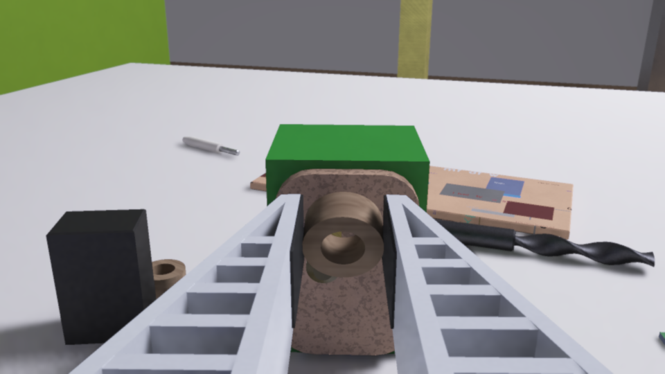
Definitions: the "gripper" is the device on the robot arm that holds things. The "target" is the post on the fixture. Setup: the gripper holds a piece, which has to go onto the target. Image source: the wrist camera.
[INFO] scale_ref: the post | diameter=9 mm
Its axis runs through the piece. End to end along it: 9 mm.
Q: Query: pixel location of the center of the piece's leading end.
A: (343, 221)
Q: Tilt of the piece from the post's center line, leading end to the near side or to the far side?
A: Near side
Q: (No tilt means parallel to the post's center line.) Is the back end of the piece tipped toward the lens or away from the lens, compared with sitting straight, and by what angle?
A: Away from the lens, 16°
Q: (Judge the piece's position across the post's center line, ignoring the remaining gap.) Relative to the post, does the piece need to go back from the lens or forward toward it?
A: Back from the lens, 17.6 mm.
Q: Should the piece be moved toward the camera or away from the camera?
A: away from the camera
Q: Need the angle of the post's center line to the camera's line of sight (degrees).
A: 29 degrees
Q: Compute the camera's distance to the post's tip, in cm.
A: 15.0 cm
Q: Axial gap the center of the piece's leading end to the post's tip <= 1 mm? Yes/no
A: No
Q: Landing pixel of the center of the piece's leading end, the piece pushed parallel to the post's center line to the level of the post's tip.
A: (343, 208)
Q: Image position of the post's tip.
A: (323, 271)
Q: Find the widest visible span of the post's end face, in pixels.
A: 20 px
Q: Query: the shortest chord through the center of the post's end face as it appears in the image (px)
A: 17 px
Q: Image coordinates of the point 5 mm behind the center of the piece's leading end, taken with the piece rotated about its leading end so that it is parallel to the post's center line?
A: (343, 231)
